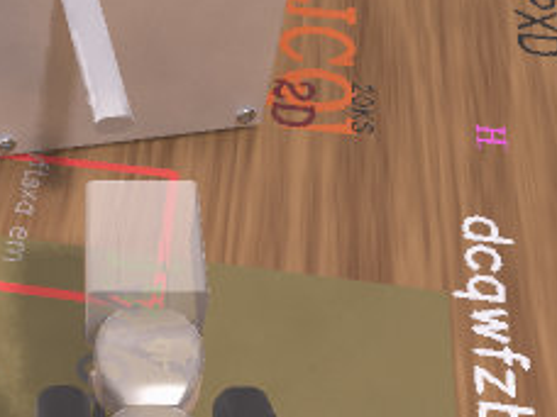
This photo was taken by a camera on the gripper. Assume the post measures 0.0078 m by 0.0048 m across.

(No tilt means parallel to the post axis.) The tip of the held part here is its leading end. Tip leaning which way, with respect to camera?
Away from the camera.

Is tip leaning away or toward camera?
away

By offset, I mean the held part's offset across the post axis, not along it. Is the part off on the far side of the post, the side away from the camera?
No

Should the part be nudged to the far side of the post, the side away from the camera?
Yes

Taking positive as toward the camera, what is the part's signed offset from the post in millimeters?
+8.4 mm

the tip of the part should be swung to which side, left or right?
left
